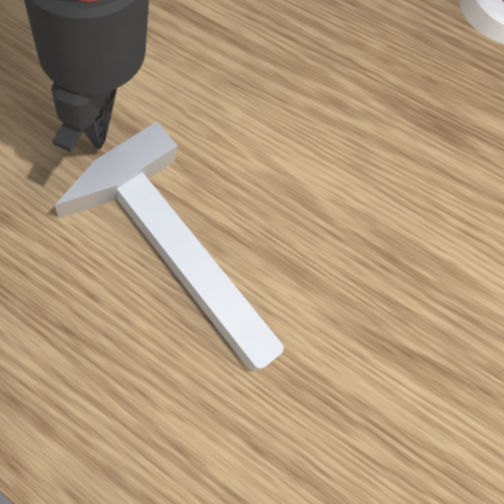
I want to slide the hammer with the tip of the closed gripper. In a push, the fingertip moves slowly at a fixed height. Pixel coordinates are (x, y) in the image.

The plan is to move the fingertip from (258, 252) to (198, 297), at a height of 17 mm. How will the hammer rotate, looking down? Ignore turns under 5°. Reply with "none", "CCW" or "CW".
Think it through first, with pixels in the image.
In the image, it goes mostly left.
The center of mass is at (129, 177).
The push's line passes below the center of mass.
Pushing left, below the center of mass, turns it clockwise.
Answer: CW
